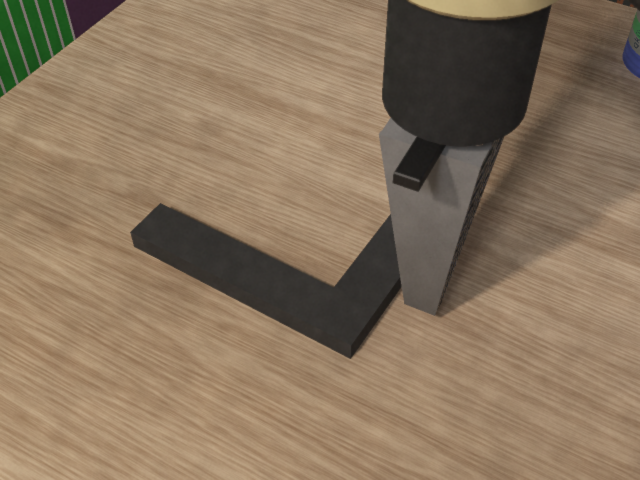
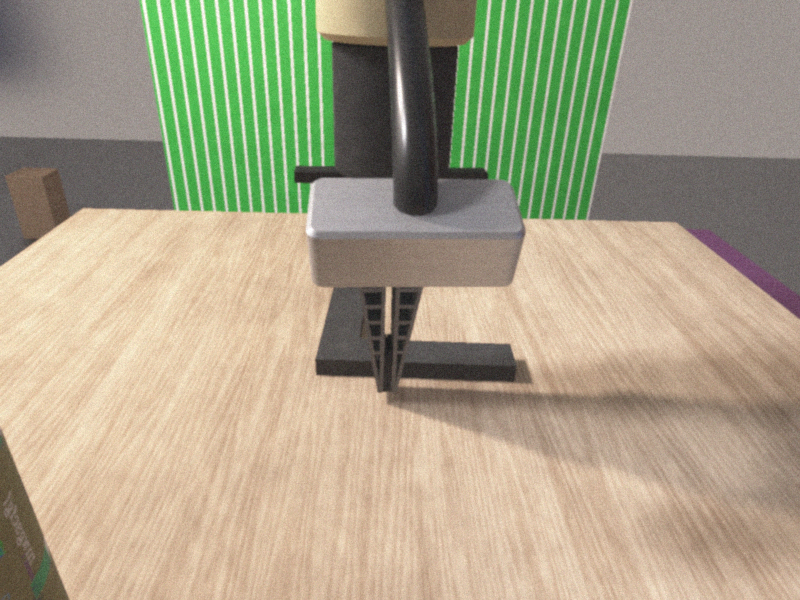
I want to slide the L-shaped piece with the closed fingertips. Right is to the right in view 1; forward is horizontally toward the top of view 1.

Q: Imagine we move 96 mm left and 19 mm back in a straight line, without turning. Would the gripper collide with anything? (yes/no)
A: yes
